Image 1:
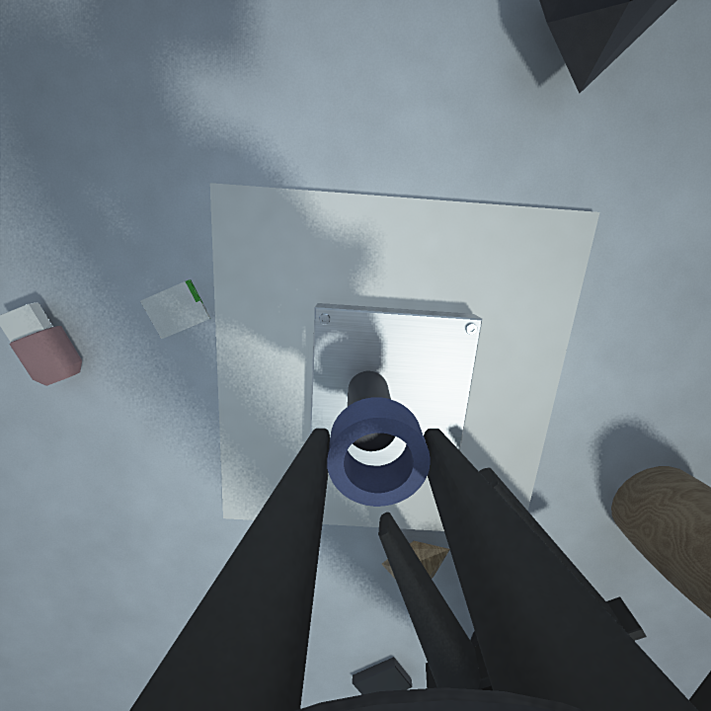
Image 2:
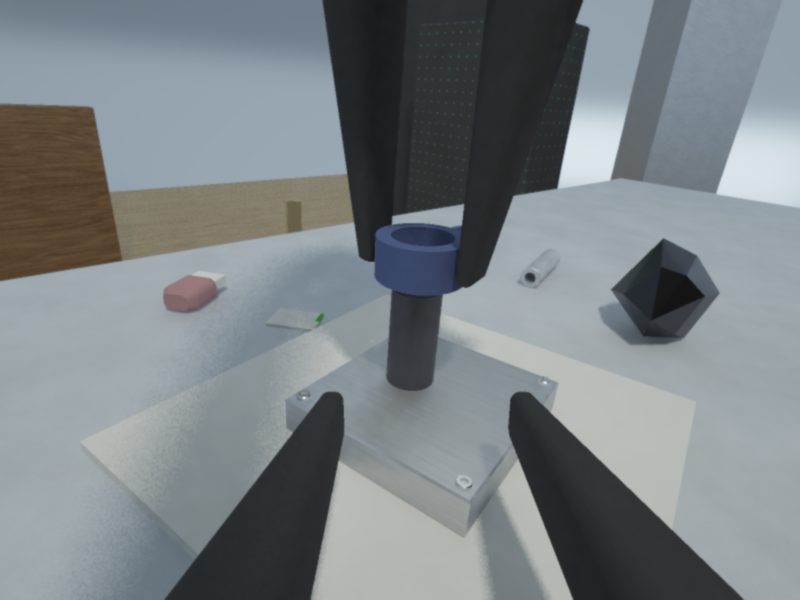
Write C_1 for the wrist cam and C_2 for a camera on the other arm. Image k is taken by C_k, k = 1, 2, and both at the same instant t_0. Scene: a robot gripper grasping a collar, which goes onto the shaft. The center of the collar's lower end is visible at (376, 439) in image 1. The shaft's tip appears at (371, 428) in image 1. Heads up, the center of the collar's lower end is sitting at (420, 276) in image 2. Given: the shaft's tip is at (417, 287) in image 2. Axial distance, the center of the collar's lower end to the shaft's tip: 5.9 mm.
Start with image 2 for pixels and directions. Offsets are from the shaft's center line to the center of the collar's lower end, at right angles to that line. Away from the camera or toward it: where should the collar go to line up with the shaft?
Away from it
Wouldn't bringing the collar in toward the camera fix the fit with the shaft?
No
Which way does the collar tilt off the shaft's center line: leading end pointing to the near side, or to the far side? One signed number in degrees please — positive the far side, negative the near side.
1
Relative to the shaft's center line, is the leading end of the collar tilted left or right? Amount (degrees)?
Right, 1 degree
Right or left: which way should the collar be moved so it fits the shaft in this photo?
left
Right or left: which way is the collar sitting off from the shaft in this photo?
right
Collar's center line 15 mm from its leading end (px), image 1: (378, 459)
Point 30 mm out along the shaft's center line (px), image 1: (375, 469)
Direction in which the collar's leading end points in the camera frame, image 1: [0.00, -0.30, 0.95]
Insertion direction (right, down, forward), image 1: [0.00, -0.28, 0.96]
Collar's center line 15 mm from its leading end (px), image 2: (422, 242)
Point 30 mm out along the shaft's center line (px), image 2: (423, 218)
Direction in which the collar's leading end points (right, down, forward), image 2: [-0.05, 0.90, 0.42]
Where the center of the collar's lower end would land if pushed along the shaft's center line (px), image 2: (418, 289)
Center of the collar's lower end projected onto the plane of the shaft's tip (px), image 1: (375, 432)
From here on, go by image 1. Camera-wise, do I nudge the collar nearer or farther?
nearer
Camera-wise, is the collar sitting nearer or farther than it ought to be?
farther
